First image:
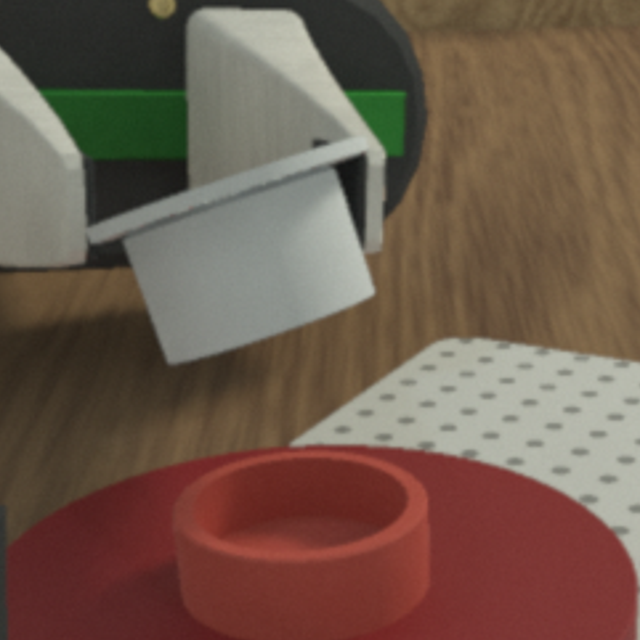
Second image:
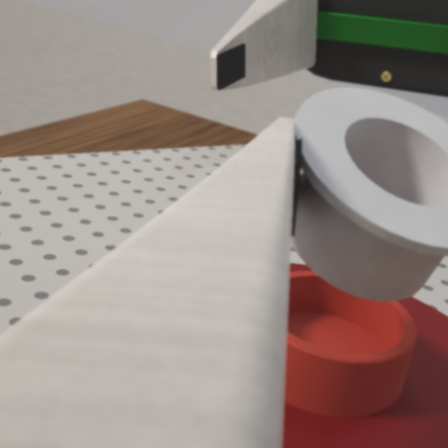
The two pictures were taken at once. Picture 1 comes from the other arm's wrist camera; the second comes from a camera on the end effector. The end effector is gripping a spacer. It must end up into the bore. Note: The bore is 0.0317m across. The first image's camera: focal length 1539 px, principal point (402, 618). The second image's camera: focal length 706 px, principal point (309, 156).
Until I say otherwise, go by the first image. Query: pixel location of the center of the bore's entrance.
(300, 501)

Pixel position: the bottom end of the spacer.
(271, 327)

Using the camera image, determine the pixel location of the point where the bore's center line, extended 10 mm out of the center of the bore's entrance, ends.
(296, 438)

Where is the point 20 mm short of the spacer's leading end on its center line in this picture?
(224, 191)

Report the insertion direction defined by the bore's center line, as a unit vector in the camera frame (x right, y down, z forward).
[0.03, 0.87, 0.50]

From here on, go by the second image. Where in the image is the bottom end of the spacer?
(358, 237)

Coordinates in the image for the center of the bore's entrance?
(335, 311)

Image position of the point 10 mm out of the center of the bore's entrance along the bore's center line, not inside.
(345, 271)

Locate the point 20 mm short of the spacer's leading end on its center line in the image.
(402, 163)

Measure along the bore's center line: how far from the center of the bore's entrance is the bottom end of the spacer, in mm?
23.2 mm

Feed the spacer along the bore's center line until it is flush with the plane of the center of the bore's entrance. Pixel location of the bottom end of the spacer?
(334, 337)

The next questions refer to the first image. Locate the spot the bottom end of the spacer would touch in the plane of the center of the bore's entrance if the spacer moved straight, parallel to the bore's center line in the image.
(282, 472)

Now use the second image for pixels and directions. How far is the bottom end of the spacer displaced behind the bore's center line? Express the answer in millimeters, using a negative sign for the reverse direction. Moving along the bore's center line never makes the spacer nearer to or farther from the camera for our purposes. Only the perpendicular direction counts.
-10.8

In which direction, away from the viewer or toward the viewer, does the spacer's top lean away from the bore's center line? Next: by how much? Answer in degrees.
toward, 17°

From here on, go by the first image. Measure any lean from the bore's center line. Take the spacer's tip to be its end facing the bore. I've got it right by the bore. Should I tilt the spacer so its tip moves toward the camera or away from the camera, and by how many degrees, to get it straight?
Tip away from the camera, 15°

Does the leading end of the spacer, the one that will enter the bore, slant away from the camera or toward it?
toward
